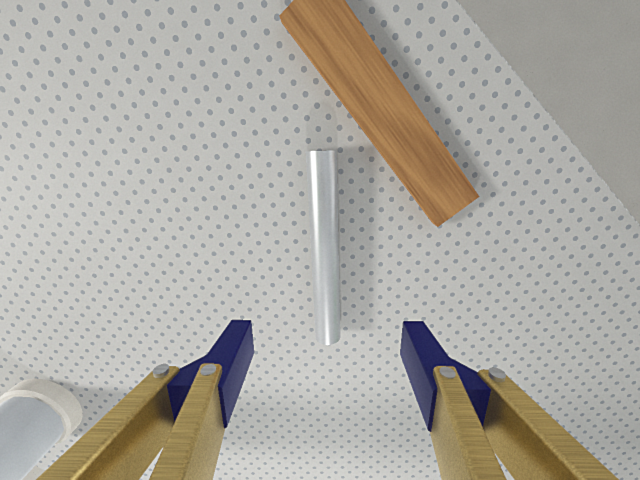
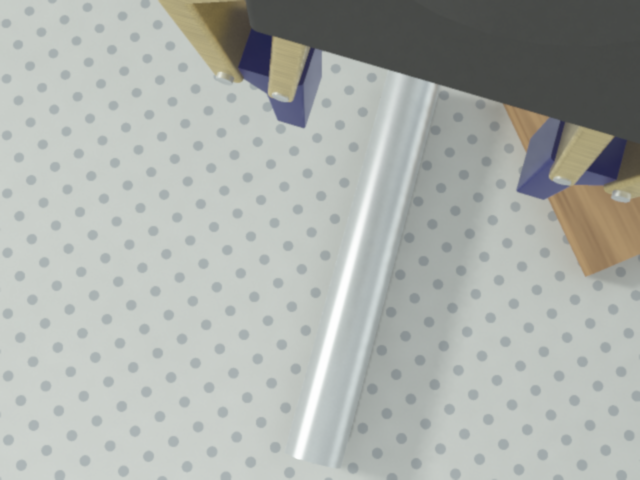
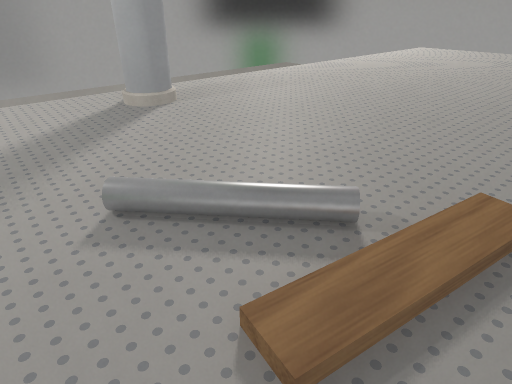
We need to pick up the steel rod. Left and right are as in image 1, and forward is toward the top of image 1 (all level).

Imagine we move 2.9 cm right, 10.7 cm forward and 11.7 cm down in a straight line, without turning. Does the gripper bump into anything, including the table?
No.
